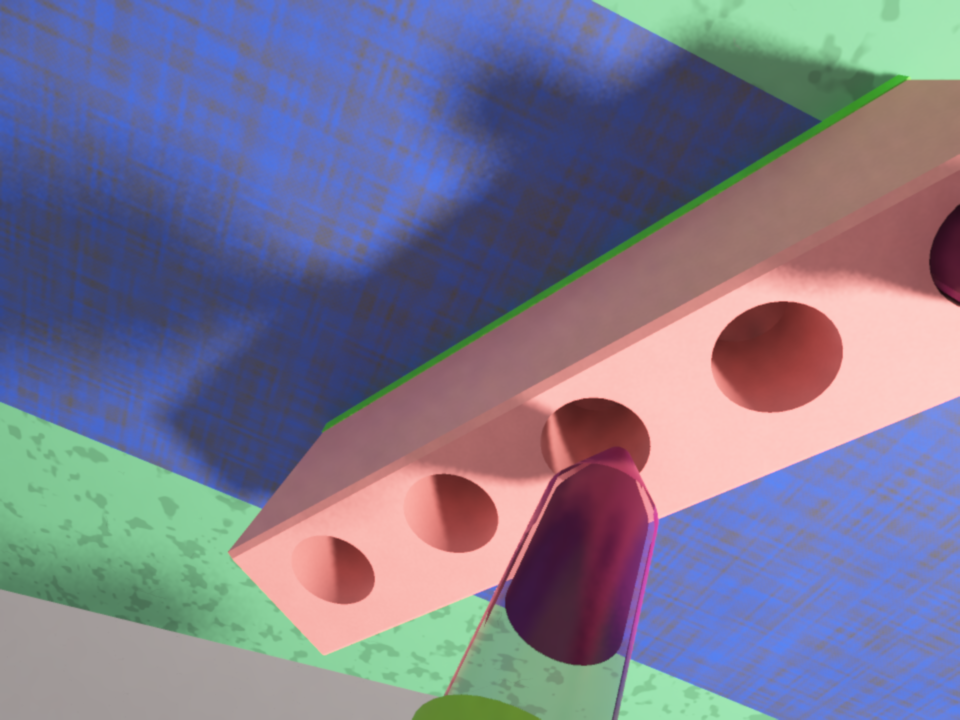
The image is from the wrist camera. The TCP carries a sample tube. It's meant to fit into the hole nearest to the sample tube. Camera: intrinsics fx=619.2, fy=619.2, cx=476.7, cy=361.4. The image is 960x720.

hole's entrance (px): [594, 445]
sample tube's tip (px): [618, 457]
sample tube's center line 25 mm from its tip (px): [591, 533]
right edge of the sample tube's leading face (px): [631, 459]
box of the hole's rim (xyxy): [540, 397, 650, 490]
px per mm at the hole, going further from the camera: 4.1
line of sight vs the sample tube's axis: 34.2°
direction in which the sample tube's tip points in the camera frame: [0.38, -0.40, 0.83]

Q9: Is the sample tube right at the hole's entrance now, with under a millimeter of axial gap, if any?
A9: yes
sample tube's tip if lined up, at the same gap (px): [594, 447]
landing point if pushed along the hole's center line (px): [618, 455]

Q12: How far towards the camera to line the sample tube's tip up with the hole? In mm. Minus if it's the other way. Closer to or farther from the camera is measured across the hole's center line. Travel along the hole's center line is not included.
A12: +2

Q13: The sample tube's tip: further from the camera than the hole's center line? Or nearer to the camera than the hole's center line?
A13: further

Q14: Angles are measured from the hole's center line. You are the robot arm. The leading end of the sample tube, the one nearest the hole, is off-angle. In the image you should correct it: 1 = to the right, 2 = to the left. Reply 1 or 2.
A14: 2

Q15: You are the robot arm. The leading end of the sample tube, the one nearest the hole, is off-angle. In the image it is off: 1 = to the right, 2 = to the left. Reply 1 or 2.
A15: 1
